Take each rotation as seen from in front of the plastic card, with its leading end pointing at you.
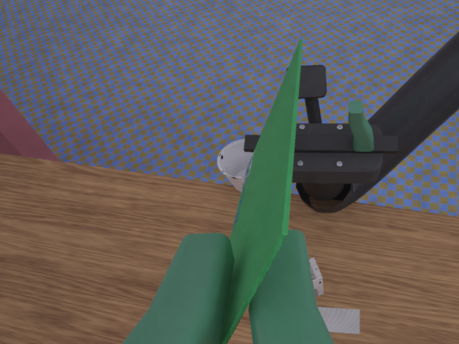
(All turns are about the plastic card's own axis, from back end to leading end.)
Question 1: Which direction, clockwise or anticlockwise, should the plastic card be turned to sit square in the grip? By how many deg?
Clockwise, 26 degrees

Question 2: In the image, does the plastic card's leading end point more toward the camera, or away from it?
Away
